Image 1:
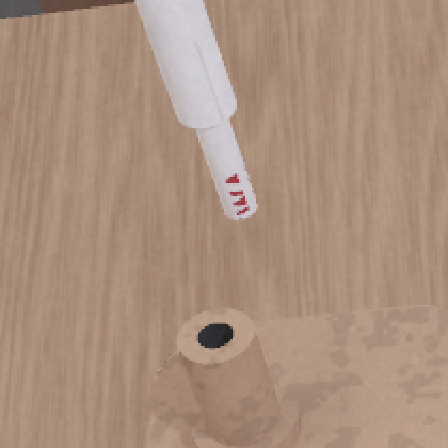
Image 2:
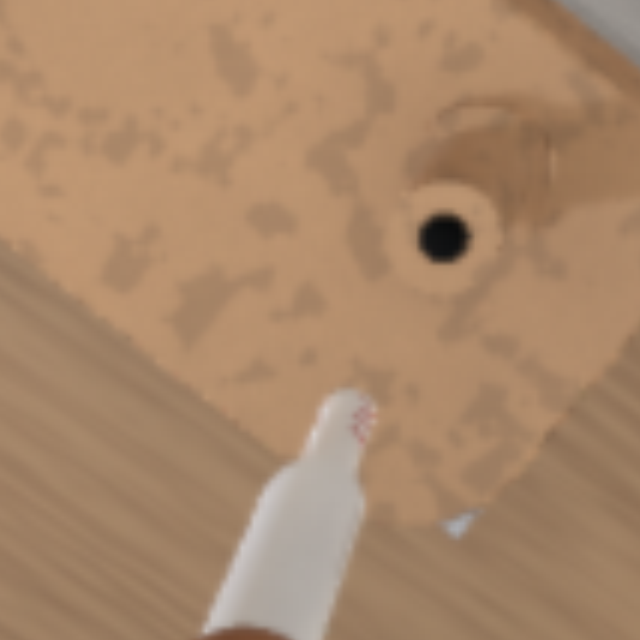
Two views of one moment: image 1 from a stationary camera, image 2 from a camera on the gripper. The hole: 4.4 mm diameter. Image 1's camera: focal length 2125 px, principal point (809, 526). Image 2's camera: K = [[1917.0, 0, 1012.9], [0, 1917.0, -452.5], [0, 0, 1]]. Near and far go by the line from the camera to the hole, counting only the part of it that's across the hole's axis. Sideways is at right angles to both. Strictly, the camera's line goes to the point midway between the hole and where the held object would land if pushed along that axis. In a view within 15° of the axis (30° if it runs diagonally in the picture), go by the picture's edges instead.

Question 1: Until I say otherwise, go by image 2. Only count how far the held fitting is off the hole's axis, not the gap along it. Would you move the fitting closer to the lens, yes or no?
Yes

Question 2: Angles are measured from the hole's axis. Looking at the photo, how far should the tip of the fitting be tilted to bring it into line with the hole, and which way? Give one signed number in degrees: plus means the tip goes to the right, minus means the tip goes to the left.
4°
